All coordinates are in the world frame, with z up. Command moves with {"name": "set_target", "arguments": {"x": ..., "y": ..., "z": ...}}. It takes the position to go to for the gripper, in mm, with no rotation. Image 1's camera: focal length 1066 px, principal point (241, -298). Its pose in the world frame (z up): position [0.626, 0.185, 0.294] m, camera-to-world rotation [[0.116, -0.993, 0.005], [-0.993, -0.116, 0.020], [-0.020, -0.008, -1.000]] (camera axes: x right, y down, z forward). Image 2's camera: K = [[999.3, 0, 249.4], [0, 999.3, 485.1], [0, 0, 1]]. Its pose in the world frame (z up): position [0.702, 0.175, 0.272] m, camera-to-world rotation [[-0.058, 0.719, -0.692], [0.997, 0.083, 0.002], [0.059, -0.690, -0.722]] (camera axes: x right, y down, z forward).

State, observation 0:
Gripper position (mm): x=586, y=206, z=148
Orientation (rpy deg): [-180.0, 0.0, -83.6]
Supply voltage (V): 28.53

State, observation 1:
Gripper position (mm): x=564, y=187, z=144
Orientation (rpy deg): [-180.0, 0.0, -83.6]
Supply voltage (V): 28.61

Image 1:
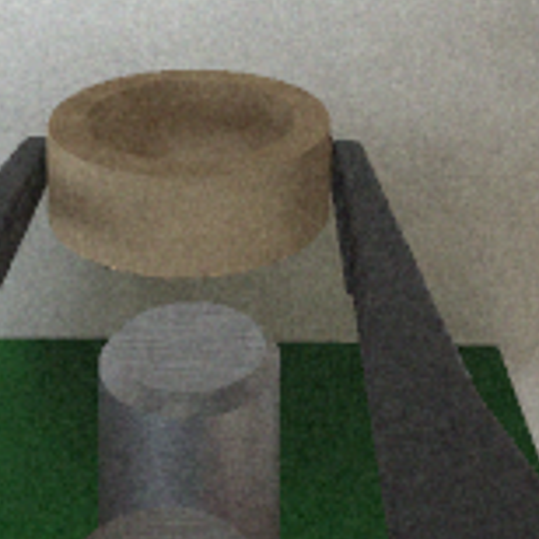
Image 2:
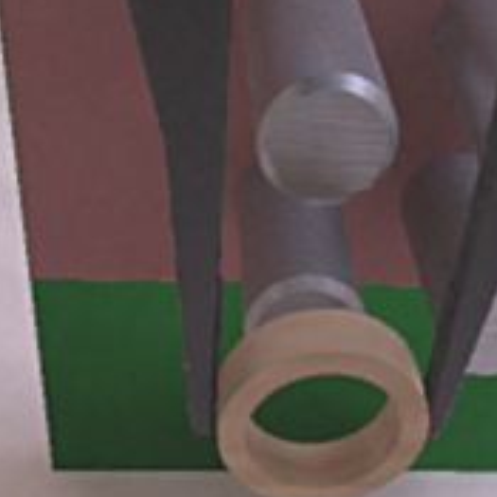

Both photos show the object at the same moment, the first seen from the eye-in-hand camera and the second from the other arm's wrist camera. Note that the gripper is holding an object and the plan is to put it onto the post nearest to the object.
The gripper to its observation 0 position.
{"name": "set_target", "arguments": {"x": 586, "y": 206, "z": 148}}
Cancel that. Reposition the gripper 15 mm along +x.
{"name": "set_target", "arguments": {"x": 579, "y": 187, "z": 144}}
